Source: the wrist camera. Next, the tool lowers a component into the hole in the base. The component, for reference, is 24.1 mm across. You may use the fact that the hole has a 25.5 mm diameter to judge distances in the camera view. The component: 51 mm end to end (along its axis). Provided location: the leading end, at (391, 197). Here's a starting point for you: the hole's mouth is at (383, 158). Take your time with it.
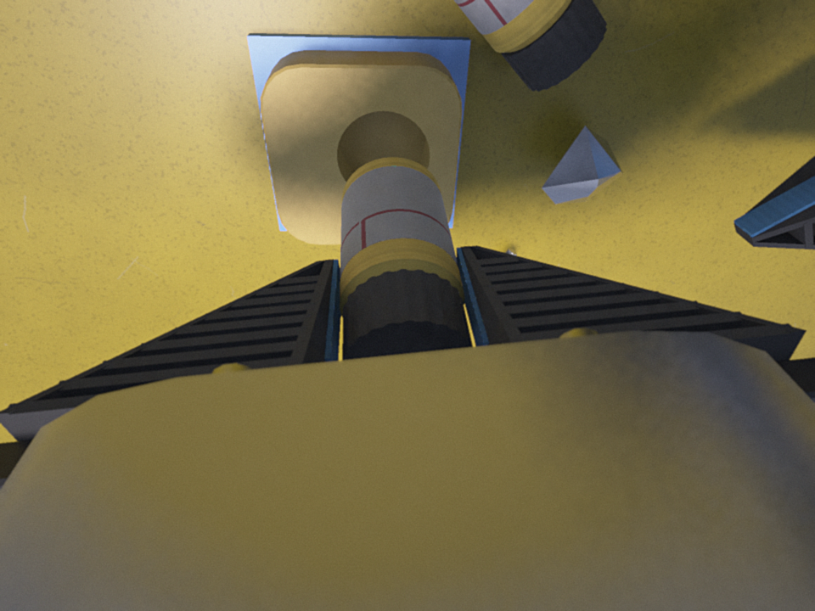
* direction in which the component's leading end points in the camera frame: [-0.09, -0.72, 0.69]
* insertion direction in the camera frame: [-0.09, -0.65, 0.76]
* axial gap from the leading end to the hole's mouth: 20 mm
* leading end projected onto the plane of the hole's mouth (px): (388, 162)

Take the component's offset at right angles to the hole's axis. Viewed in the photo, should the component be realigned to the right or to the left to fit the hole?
Left

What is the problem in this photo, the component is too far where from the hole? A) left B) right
B

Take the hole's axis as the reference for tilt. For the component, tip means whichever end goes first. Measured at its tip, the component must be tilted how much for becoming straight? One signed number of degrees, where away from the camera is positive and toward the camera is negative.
+6°

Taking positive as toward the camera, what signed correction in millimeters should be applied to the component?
+1 mm
